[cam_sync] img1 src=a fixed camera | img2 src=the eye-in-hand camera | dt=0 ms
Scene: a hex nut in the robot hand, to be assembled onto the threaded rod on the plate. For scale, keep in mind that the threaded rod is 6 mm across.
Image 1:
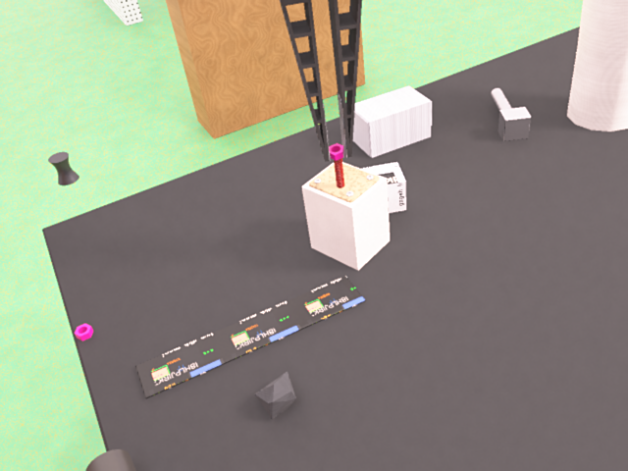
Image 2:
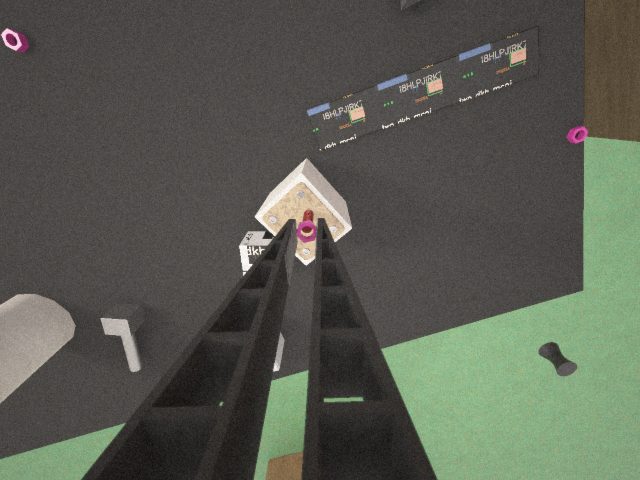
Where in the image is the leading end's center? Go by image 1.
x=337, y=155
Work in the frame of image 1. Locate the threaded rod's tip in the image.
x=337, y=158
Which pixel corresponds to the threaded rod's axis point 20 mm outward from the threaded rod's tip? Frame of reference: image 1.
x=334, y=131
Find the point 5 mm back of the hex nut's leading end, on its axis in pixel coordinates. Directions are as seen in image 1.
x=335, y=149
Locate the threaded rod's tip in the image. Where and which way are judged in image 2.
x=306, y=228
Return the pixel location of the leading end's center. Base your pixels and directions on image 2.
x=306, y=230
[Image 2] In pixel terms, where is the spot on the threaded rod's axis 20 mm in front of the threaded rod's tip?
x=304, y=244
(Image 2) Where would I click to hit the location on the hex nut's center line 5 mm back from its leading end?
x=307, y=232
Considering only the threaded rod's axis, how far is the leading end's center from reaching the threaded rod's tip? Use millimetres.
2.7 mm
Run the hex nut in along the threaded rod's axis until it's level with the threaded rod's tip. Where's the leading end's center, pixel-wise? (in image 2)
x=307, y=228
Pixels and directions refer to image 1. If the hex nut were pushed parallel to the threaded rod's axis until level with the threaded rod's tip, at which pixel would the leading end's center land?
x=337, y=158
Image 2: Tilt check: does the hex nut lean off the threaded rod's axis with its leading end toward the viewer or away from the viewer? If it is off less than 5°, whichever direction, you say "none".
Away
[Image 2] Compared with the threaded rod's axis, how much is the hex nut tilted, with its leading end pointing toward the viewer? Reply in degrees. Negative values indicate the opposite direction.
-9
